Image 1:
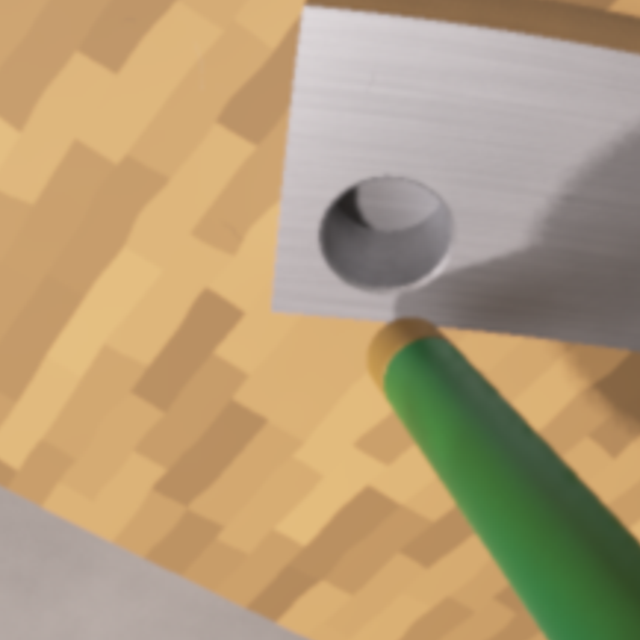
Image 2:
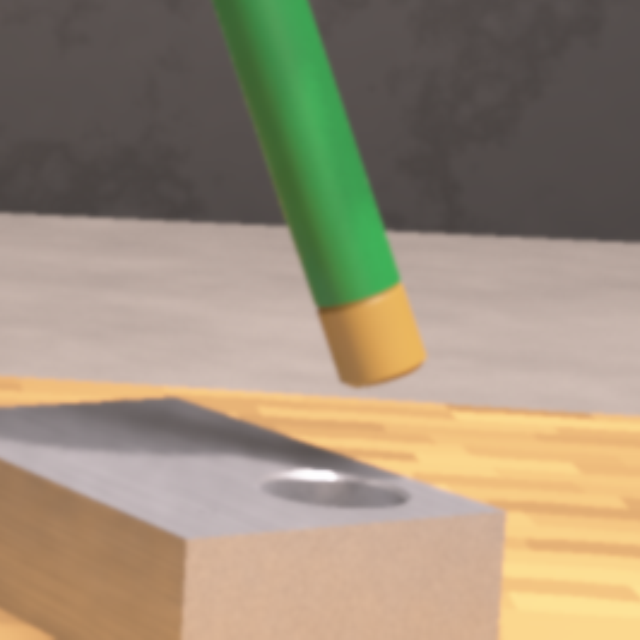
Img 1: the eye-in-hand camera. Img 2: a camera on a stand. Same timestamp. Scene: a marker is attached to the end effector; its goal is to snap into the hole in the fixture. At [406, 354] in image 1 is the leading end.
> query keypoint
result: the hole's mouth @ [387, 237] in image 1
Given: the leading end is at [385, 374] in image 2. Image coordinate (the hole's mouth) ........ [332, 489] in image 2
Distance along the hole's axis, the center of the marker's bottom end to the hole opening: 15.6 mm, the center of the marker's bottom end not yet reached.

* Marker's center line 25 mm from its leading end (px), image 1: [447, 406]
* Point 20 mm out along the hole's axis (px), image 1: [386, 301]
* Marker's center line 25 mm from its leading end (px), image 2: [332, 216]
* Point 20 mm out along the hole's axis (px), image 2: [340, 353]
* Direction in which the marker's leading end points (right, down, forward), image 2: [0.32, 0.95, 0.03]
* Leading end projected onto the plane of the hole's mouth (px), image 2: [379, 476]
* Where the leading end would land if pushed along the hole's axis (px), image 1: [405, 302]
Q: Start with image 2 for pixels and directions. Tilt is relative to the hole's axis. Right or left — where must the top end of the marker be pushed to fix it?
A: It must be pushed to the right.
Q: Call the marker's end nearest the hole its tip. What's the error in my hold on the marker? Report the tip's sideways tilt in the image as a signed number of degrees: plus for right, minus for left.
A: 21°
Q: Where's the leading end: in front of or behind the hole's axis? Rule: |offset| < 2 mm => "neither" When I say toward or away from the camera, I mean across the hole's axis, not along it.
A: Behind
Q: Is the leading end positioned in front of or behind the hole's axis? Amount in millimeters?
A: 11.6 mm behind
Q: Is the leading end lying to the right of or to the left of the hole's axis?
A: Right
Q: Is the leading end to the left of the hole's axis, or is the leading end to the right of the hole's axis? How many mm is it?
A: 6.6 mm right
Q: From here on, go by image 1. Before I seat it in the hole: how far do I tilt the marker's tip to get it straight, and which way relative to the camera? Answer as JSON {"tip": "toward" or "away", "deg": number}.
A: {"tip": "toward", "deg": 17}
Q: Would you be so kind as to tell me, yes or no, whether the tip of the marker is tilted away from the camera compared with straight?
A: Yes
